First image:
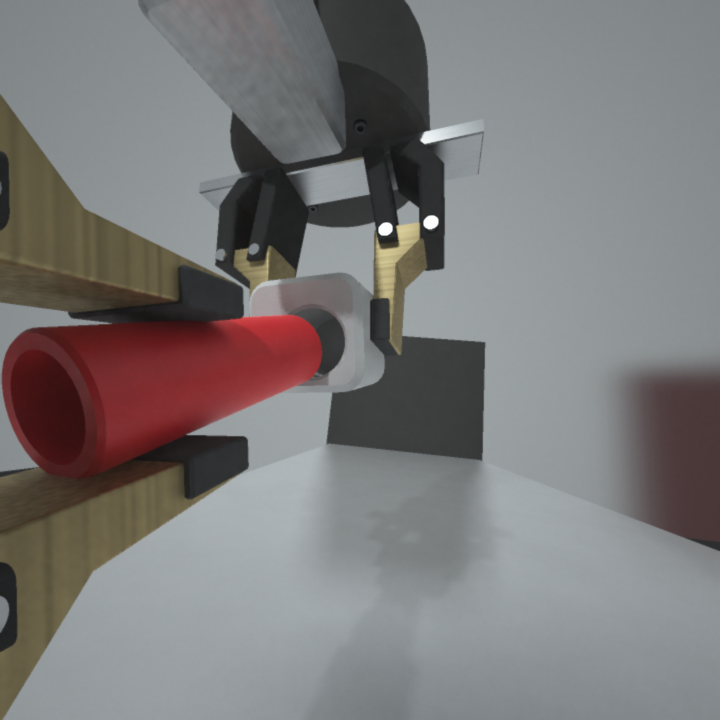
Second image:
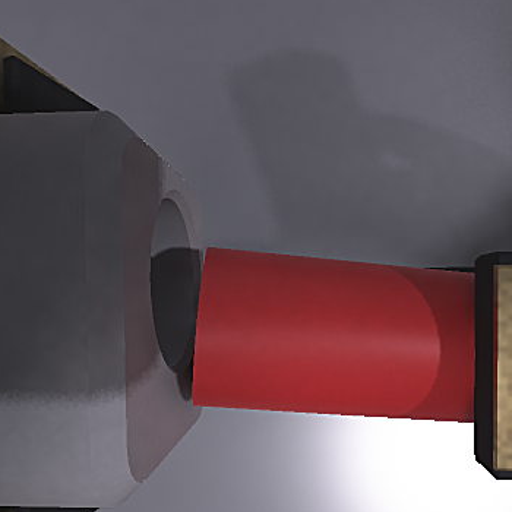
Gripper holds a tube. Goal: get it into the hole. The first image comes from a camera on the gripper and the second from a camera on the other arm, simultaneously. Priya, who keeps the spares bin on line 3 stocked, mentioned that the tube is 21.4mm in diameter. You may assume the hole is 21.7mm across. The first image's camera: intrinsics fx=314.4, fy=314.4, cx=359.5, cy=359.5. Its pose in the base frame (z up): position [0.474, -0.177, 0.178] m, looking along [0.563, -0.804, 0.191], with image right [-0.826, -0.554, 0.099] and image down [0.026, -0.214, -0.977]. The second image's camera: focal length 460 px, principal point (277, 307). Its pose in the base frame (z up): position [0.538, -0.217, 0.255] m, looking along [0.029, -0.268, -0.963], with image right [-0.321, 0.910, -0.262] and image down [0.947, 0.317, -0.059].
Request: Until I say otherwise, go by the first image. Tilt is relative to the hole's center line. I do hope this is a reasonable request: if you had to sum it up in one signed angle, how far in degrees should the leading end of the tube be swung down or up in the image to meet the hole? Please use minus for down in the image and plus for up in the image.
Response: -10°
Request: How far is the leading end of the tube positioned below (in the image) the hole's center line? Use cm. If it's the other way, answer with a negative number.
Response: 0.3
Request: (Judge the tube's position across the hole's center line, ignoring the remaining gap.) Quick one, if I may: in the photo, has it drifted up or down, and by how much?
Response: Down, 3 mm
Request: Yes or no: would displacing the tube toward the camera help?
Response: Yes
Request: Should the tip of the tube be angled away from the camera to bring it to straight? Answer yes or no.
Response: yes
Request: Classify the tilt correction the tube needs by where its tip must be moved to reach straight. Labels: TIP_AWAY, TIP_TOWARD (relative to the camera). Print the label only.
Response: TIP_AWAY
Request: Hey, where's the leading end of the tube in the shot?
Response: (290, 350)
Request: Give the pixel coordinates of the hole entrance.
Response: (310, 342)
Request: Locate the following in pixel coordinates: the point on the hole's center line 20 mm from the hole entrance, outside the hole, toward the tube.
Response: (277, 337)
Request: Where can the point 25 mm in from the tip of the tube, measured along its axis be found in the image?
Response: (231, 364)
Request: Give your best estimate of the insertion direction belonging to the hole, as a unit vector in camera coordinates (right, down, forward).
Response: [0.26, 0.01, 0.97]
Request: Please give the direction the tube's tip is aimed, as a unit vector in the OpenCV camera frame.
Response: [0.34, -0.16, 0.93]
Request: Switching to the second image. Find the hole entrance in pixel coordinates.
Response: (180, 282)
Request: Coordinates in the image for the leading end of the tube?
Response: (201, 325)
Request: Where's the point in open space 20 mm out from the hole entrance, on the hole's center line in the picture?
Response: (334, 280)
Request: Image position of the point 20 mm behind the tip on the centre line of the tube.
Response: (345, 337)
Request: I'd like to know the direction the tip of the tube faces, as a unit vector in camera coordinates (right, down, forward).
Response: [-0.99, -0.09, -0.11]
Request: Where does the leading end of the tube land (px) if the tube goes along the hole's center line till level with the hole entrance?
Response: (185, 325)
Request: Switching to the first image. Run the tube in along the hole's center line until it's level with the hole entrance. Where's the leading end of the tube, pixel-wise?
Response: (293, 350)
